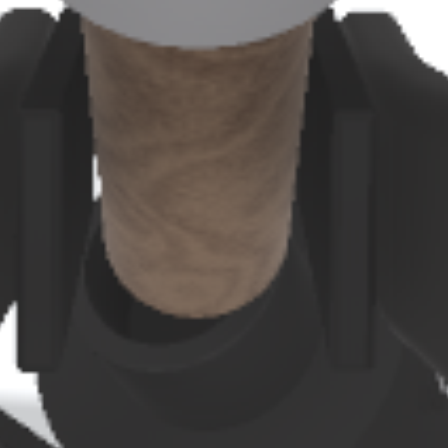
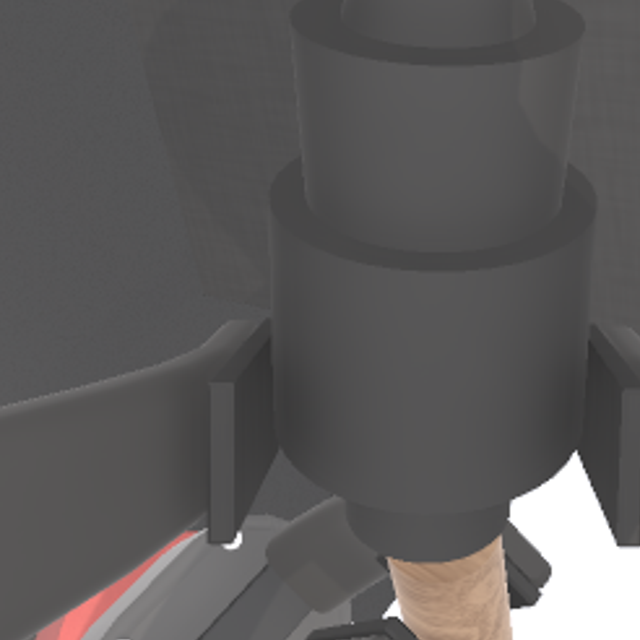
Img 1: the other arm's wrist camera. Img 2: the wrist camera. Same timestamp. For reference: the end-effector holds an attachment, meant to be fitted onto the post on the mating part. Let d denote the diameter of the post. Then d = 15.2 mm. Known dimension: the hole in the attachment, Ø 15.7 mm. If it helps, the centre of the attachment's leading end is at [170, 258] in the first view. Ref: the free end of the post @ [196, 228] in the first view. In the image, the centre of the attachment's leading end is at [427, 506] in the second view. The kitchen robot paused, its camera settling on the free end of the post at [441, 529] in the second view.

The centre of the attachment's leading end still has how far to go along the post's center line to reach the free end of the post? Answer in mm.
9.0 mm

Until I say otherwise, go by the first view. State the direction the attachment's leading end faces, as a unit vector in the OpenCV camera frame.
[-0.26, -0.60, -0.76]

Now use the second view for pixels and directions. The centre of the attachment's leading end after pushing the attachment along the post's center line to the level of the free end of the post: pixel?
[435, 545]

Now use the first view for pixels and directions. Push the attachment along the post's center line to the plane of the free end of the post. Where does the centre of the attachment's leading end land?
[169, 219]

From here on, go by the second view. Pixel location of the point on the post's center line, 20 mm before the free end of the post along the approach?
[424, 437]

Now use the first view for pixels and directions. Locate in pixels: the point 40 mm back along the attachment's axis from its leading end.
[286, 422]

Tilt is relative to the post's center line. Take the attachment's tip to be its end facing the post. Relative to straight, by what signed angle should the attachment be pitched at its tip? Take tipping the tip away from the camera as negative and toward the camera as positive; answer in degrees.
+5°

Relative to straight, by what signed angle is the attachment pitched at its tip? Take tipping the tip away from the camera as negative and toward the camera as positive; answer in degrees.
-5°

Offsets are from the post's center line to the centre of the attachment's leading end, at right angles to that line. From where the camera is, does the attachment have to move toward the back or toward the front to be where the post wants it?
front

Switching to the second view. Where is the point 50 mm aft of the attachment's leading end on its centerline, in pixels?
[436, 124]

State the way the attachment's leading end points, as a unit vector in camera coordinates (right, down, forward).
[-0.05, 0.88, 0.48]

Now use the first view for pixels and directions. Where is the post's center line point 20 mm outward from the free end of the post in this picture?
[195, 310]

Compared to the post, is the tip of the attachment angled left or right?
Left.
